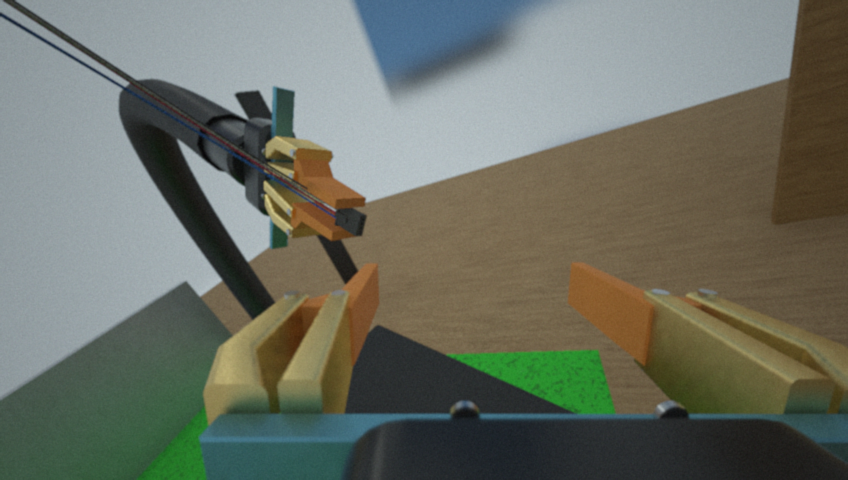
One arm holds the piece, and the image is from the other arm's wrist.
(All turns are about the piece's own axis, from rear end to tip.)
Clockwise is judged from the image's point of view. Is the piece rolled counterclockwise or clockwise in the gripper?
Clockwise
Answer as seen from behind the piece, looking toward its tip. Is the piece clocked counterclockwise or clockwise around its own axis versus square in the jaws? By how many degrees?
8° counterclockwise
